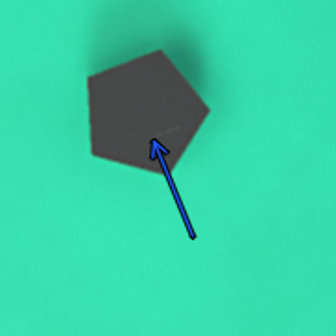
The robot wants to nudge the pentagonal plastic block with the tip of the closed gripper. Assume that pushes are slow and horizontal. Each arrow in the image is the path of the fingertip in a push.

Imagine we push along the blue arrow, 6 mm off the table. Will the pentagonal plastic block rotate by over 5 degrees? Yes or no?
No

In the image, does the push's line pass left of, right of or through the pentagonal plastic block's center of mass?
Through it

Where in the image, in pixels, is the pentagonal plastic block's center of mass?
(142, 112)
